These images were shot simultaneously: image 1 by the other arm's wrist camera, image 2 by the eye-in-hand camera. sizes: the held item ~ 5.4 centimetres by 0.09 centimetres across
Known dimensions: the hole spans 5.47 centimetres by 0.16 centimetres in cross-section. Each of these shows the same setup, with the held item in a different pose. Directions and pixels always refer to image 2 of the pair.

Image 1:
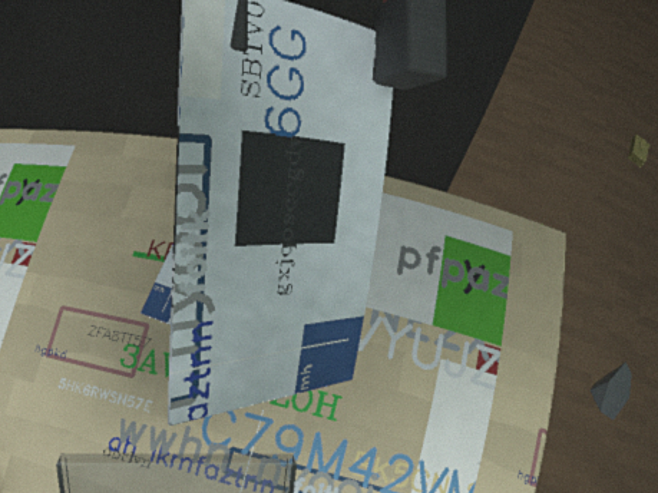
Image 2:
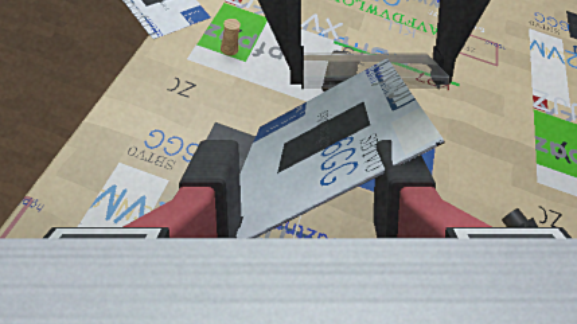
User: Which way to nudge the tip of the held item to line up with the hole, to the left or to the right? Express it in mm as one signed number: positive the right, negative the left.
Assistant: 20.9
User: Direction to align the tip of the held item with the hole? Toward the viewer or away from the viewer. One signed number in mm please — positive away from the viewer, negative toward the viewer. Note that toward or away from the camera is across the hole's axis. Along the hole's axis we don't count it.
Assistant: 6.6
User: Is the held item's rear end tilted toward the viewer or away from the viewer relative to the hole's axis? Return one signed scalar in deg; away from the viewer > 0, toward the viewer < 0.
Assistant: -4
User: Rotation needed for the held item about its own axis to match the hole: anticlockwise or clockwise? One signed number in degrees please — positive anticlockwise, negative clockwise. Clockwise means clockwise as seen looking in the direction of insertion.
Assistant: -30
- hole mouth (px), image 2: x=376, y=82

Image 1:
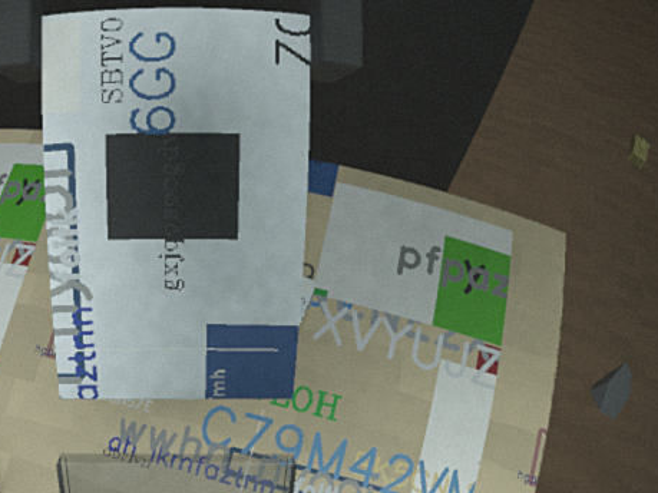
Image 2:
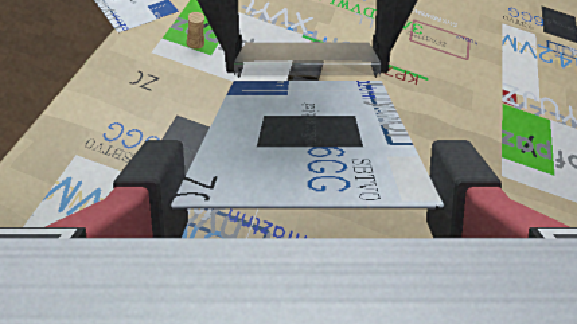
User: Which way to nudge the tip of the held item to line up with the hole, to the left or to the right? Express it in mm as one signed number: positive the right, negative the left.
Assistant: 0.0
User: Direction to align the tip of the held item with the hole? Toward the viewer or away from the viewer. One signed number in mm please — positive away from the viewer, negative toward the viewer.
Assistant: 0.0
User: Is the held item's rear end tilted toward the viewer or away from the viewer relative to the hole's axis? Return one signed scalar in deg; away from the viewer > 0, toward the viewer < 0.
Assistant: 0
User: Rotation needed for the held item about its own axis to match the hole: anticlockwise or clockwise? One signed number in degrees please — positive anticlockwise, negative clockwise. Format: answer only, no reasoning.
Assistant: 0
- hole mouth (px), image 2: x=307, y=69

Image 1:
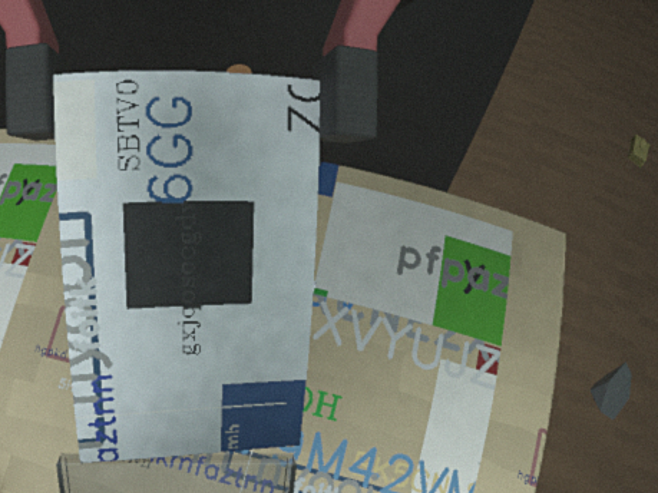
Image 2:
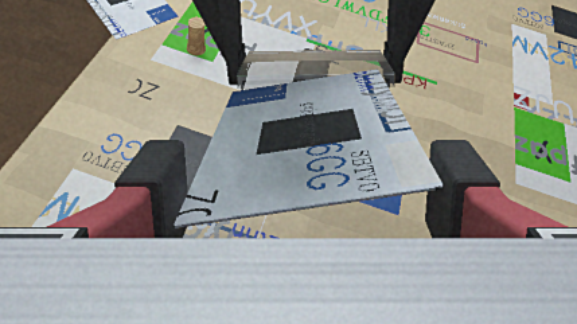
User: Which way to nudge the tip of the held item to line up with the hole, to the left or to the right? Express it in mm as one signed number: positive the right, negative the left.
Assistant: 4.0
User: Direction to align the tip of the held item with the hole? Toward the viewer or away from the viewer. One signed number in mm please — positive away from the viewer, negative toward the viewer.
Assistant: 0.6
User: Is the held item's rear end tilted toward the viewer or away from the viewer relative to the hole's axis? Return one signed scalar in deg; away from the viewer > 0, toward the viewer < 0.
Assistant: 0
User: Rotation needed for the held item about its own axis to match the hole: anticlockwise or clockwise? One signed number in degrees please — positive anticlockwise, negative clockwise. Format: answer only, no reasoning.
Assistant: -8
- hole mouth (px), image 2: x=315, y=81
